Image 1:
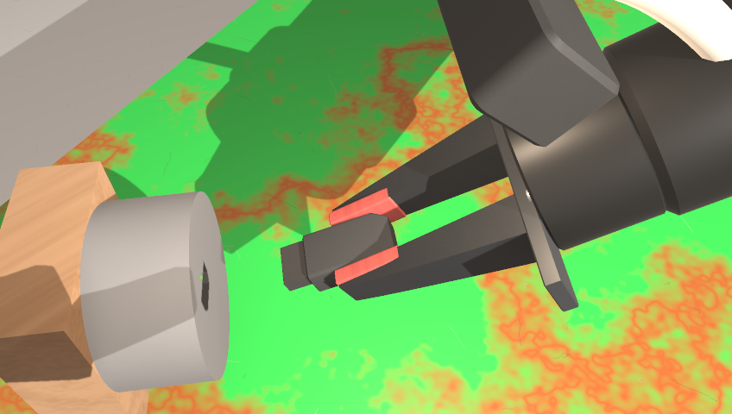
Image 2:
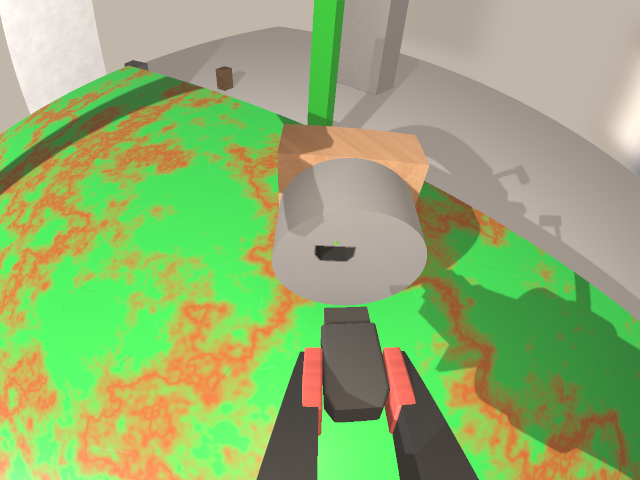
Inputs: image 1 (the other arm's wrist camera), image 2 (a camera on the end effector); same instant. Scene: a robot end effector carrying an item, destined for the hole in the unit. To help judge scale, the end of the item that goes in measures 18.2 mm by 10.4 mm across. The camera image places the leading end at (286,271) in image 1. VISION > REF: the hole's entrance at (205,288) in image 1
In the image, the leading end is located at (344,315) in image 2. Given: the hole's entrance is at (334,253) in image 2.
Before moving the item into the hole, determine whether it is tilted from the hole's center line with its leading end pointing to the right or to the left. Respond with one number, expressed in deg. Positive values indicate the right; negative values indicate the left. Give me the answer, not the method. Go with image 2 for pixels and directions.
-4
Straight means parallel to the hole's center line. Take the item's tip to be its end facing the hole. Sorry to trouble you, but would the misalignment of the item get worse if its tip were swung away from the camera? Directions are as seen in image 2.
Yes
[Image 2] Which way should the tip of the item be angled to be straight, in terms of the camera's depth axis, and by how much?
Toward the camera, 17°
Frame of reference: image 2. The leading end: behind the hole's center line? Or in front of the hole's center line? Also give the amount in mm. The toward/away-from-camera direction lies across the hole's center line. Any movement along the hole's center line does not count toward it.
0.6 mm behind
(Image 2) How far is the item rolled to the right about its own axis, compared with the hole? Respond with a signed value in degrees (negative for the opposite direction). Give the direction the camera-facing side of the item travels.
-3
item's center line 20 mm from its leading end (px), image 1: (330,257)
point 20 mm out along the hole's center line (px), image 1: (253,283)
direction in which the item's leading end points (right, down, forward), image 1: [-0.94, 0.32, 0.16]
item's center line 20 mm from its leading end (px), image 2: (349,351)
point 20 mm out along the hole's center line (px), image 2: (335,288)
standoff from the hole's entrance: 33.8 mm
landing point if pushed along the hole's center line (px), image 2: (342,254)
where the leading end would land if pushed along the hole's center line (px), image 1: (205,280)
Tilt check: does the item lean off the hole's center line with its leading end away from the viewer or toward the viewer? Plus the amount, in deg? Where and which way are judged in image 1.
14° away
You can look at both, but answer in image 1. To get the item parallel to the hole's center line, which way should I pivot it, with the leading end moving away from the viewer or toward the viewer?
toward
